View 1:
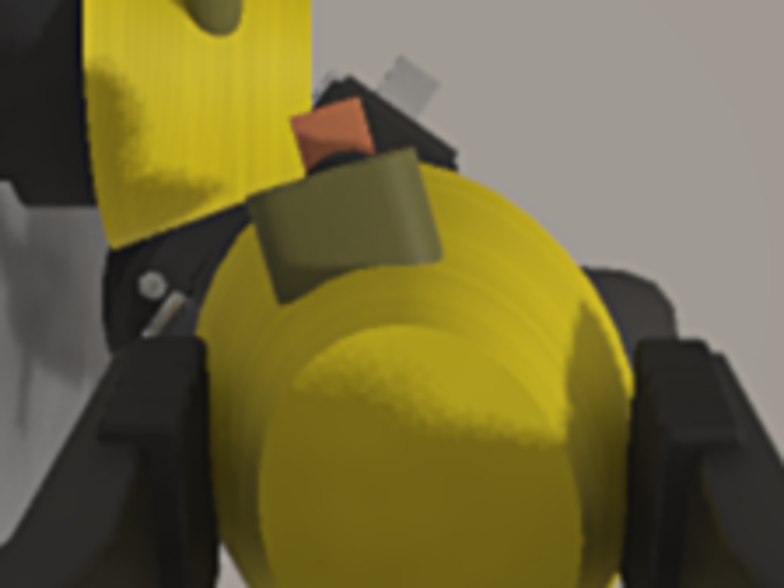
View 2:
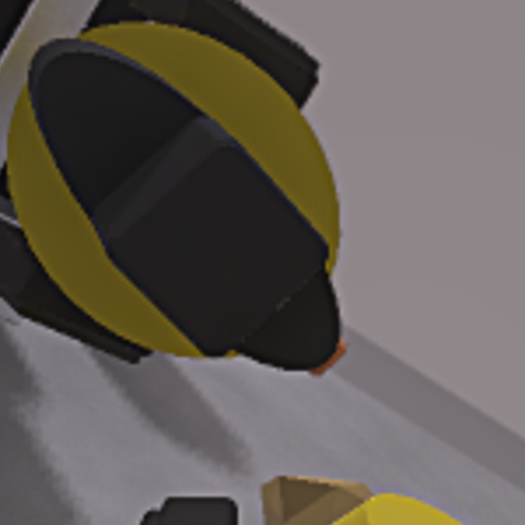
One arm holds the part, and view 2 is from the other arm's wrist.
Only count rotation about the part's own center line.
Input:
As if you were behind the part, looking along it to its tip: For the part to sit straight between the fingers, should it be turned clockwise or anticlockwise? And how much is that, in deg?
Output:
16 degrees clockwise
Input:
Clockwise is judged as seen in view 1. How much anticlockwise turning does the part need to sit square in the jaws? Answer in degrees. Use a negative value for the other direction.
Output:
-16
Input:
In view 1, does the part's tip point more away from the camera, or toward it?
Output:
Away
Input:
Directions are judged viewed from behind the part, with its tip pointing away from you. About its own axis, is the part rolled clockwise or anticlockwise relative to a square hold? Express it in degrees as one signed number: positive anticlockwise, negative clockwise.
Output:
16
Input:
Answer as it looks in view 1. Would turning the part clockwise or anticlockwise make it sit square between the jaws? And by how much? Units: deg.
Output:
16 degrees clockwise
